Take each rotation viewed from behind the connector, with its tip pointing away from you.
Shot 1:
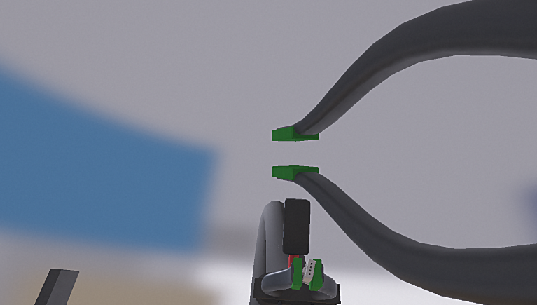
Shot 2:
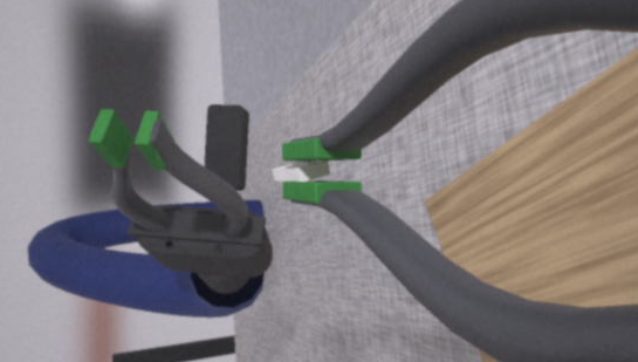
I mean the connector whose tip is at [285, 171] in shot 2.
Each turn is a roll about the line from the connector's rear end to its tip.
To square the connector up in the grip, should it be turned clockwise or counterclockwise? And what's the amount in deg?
13° clockwise
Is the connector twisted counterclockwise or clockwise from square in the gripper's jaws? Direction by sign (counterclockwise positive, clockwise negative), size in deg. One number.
13
